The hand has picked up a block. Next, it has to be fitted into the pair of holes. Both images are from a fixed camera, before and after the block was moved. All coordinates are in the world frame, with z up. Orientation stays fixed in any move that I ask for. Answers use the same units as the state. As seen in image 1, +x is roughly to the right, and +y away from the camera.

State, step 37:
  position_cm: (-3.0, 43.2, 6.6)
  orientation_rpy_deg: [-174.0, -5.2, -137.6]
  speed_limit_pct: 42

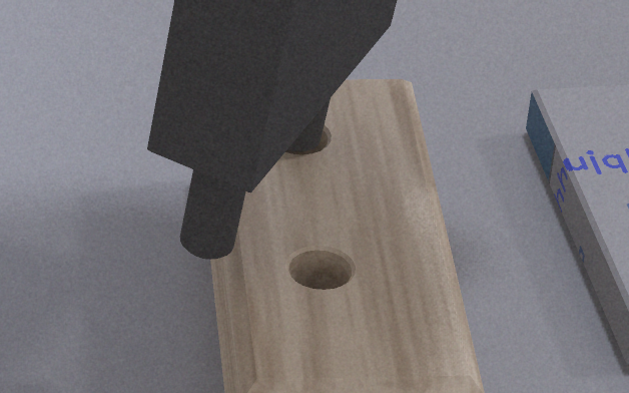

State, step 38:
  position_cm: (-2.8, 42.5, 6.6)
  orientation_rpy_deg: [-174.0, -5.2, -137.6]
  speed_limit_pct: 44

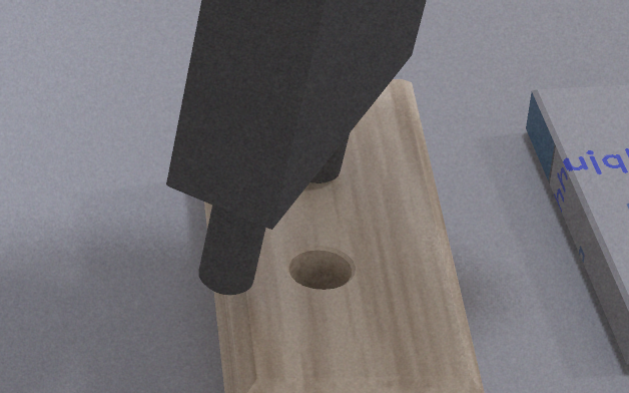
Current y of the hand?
42.5 cm

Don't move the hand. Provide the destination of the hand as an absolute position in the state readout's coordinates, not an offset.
(-2.8, 42.5, 6.6)

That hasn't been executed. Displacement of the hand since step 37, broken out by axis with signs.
(0.2, -0.7, 0.0)
